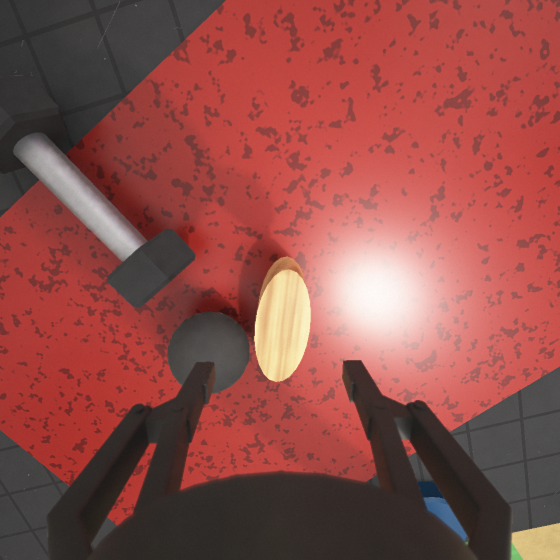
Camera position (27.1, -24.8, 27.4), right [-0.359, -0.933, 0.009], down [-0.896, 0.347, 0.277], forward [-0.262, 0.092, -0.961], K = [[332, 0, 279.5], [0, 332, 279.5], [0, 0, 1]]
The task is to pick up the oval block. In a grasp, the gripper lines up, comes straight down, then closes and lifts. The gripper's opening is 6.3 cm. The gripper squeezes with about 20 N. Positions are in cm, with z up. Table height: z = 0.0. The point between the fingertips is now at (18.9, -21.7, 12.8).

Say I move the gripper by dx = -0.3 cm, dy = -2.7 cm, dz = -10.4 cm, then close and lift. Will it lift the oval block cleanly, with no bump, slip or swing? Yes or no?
No

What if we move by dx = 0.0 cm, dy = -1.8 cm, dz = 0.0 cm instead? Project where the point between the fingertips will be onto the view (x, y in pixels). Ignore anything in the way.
(312, 358)

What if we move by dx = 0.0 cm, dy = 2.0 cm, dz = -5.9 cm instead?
(250, 332)
